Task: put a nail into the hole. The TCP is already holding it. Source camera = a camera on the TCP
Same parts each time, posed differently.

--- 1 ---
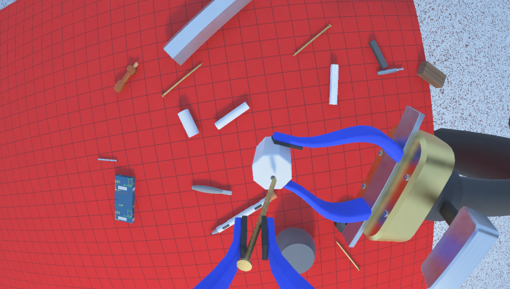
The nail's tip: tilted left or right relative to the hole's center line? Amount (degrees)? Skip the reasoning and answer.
Right, 8 degrees
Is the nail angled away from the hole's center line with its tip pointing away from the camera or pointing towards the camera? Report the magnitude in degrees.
0 degrees
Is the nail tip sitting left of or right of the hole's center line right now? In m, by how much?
Right, 0.002 m
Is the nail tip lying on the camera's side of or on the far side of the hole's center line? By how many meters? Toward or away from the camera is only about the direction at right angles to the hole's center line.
Camera's side, 0.001 m
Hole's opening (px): (272, 177)

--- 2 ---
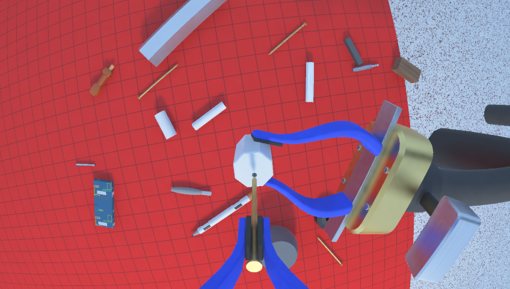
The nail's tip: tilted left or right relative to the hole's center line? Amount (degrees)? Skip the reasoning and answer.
0 degrees
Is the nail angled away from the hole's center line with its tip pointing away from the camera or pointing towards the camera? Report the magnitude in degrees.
0 degrees
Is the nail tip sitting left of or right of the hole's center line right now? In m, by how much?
0.000 m
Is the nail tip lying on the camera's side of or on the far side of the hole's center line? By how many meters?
0.000 m
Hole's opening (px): (254, 175)

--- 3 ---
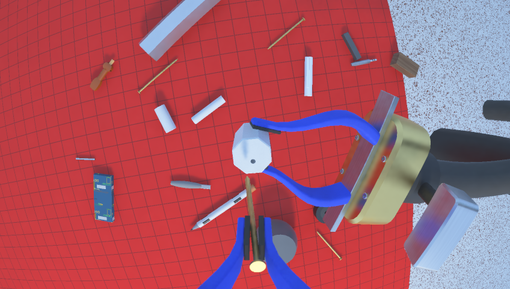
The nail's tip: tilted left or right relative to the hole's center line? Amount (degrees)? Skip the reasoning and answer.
Left, 4 degrees
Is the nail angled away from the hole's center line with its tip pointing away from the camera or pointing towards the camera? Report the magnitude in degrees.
0 degrees
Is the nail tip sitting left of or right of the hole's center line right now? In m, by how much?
Left, 0.003 m
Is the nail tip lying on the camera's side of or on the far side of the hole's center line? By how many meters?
Far side, 0.007 m
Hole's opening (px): (253, 161)

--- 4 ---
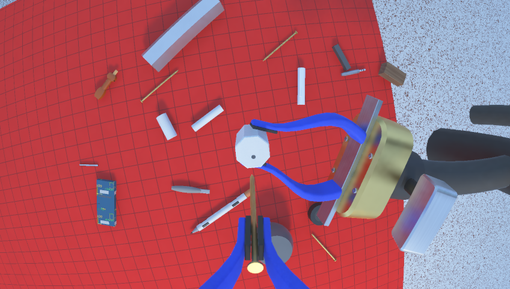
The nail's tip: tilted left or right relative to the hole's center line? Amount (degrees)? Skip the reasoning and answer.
0 degrees
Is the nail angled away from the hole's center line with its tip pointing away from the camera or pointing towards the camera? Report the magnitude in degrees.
Towards, 4 degrees
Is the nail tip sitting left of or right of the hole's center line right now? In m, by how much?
Left, 0.002 m
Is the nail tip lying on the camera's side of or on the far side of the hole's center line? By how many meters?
0.000 m
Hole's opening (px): (253, 156)
